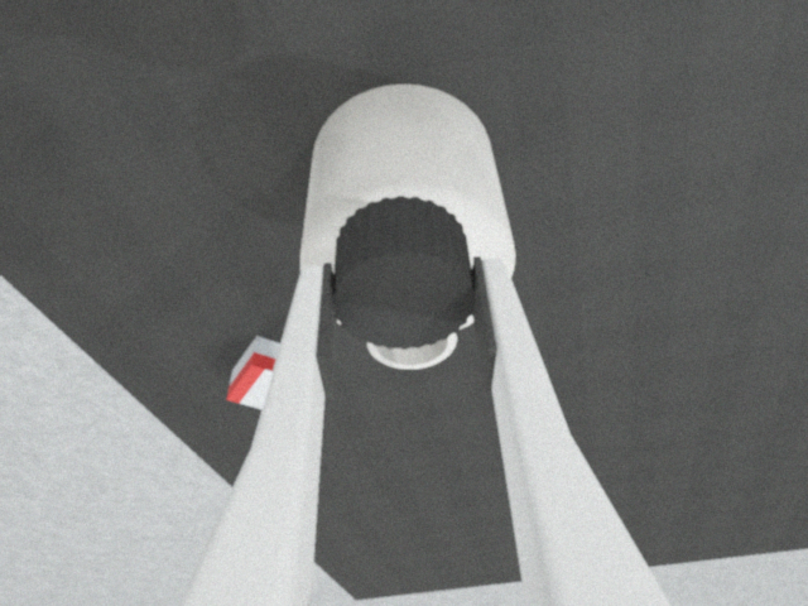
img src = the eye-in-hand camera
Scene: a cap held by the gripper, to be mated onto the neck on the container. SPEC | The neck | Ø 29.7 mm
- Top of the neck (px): [411, 343]

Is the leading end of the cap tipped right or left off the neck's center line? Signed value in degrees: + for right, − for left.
0
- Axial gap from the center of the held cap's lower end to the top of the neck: 0.1 cm

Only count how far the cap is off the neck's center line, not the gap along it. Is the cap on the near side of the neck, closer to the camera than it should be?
Yes
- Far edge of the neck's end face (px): [412, 368]

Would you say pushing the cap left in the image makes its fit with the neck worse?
Yes
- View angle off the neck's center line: 52 degrees
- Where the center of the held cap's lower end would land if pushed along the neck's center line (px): [401, 245]
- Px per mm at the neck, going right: 3.0
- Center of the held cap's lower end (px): [401, 248]
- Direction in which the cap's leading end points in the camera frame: [-0.03, -0.73, 0.68]
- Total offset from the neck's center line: 4.4 cm
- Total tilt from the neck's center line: 0 degrees
